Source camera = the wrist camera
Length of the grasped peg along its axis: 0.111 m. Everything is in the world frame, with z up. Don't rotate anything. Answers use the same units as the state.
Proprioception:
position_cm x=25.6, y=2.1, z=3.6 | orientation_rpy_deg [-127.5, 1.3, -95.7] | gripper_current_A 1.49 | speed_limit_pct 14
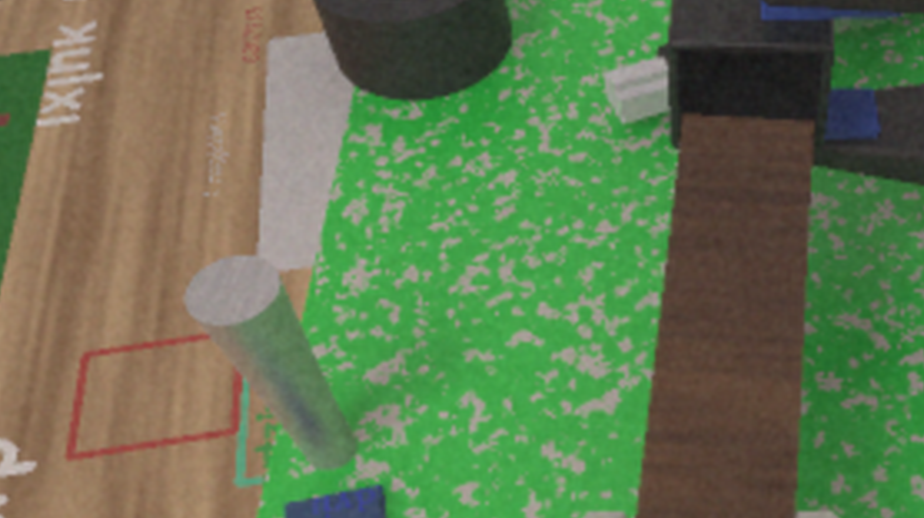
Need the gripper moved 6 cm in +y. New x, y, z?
x=25.6, y=8.1, z=3.6
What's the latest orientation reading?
[-127.5, 1.3, -95.7]
